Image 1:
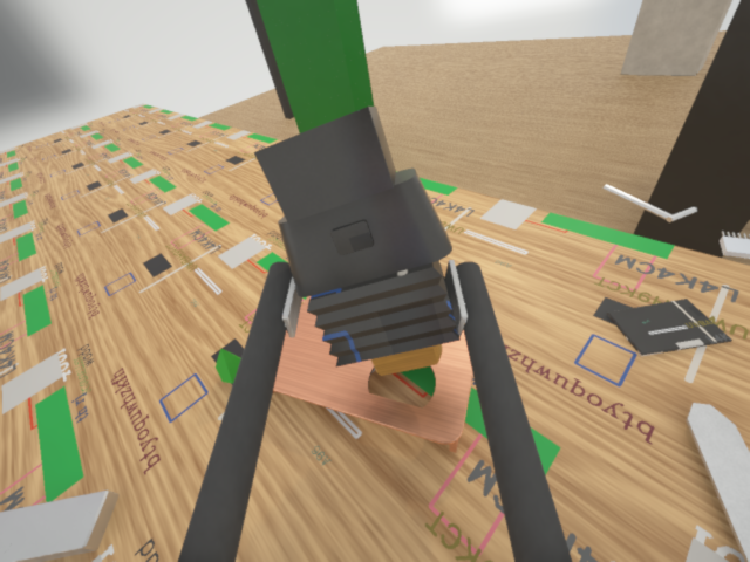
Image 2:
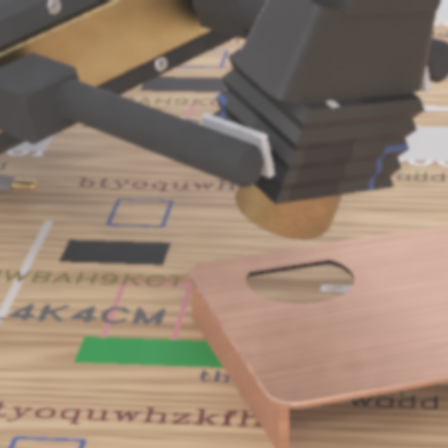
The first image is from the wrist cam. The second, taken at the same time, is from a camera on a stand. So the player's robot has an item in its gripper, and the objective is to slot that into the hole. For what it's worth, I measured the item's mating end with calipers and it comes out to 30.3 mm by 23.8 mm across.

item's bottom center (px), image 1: (408, 356)
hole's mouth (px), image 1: (401, 381)
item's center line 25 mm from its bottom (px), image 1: (390, 309)
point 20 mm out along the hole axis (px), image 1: (396, 358)
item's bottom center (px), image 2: (282, 211)
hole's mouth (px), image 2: (300, 279)
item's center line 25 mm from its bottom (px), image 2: (307, 139)
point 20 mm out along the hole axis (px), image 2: (300, 218)
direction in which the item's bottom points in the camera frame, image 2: [-0.29, 0.75, 0.60]
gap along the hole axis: 23.3 mm
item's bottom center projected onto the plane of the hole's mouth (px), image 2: (282, 282)
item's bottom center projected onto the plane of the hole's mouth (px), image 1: (413, 383)
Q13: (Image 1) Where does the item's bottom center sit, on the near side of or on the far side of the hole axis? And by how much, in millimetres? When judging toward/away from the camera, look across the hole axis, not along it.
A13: 2.3 mm to the near side
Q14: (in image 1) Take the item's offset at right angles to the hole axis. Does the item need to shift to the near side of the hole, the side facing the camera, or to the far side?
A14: far
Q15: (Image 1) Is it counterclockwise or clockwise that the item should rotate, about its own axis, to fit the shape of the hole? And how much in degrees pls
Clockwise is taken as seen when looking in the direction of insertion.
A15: 21° clockwise
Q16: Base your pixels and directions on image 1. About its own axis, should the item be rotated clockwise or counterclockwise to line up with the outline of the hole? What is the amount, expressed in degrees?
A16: 21° clockwise
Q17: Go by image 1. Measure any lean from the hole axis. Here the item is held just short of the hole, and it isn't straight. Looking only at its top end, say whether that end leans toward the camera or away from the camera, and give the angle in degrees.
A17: Away from the camera, 17°
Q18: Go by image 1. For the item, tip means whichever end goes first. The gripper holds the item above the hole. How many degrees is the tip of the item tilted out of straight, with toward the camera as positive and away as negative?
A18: +17°
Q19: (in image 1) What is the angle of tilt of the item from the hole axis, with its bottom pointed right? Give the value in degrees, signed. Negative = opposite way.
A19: 8
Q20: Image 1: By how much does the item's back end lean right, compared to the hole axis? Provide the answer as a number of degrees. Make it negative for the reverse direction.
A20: -8
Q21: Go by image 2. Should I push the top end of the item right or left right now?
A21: Left
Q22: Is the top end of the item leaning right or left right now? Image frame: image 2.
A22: Right
